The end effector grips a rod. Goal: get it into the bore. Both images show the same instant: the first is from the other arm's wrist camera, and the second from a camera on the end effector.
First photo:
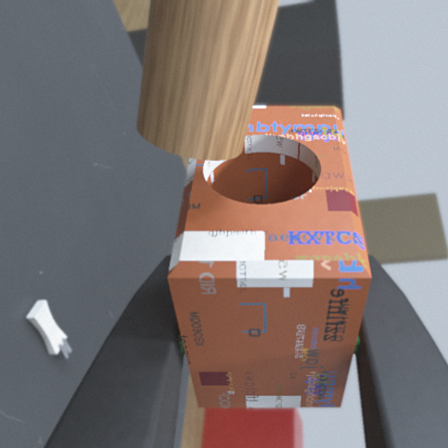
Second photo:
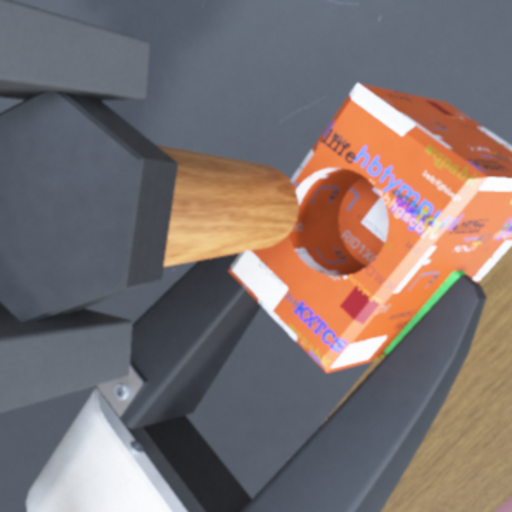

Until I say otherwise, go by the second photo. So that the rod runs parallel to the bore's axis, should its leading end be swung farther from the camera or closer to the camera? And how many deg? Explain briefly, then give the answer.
If it were straight, the rod would be seen about 34° from end-on
It's seen about 15° from end-on
Its tail end leans 34 - 15 = 19° closer to the camera, so its leading end points farther from the camera
Answer: closer, 19 degrees
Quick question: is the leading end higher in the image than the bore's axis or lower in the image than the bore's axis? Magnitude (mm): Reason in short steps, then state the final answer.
Leading end at x=255, y=206, bore at x=335, y=222
Gap along the axis ≈ 11.7 mm
Pushed straight in, it lands at x=281, y=206
Its miss has a component of 16.1 px up in the image
Scale that way ≈ 3.98 px/mm
Offset = 16.1 / 3.98 = 4.0 mm
Answer: higher, 4.0 mm
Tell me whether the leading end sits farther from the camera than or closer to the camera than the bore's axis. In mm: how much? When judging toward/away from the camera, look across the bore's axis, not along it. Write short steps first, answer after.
The second photo: leading end at x=255, y=206, bore at x=335, y=222
The first photo: leading end at x=190, y=136, bore at x=262, y=166
Let g be the gap along the axis, d the offset away from the second photo's camera, and s the offset downward in the second photo
s ≈ -4.1 mm
In the second photo it looks 18.6 mm out along the axis: 0.48 g + 0.88 d + 0.02 s = 18.6
In the first photo it looks 6.1 mm out along the axis: 0.82 g - 0.36 d - 0.45 s = 6.1
Solving: g = 11.7 mm, d = 14.8 mm
Answer: farther, 14.8 mm
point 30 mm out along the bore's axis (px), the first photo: x=260, y=26
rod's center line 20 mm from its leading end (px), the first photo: x=210, y=28
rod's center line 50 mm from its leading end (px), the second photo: x=189, y=206
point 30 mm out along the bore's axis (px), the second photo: x=265, y=223
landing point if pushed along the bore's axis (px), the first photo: x=197, y=183
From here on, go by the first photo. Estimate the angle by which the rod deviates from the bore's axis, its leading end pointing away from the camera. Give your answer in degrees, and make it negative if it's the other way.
-11
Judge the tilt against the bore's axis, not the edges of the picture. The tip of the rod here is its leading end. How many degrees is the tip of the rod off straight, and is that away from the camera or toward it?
11°, toward the camera
